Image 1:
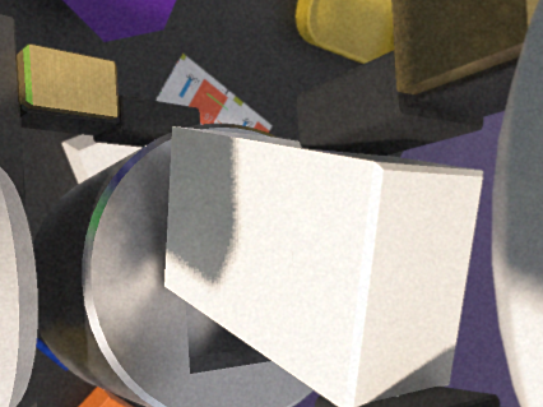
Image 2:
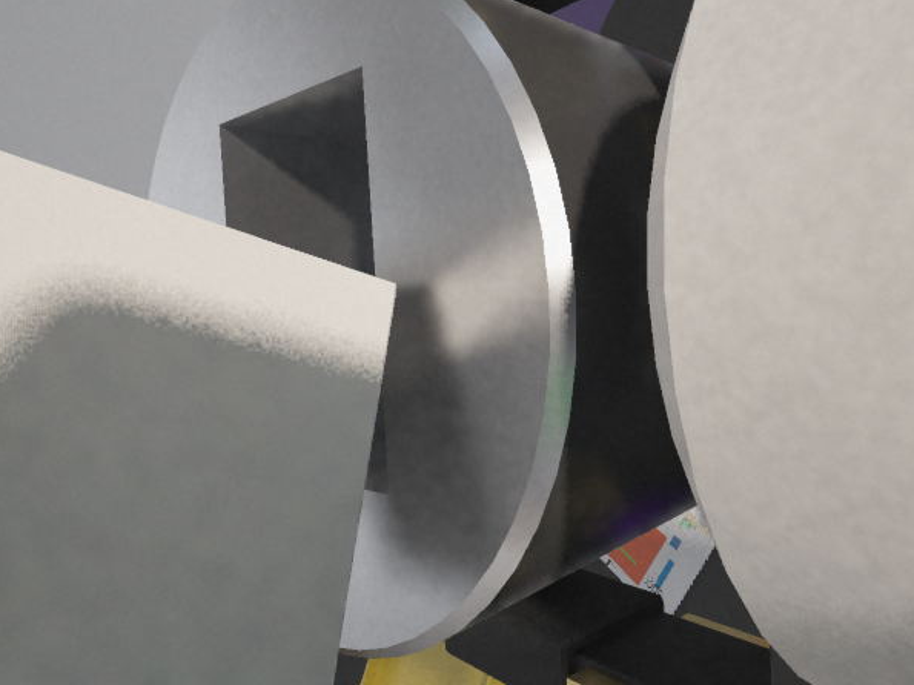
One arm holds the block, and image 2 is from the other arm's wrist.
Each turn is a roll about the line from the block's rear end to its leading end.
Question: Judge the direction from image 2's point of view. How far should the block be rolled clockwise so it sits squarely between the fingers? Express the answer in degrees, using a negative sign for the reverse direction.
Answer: 0
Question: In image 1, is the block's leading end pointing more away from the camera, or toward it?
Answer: away
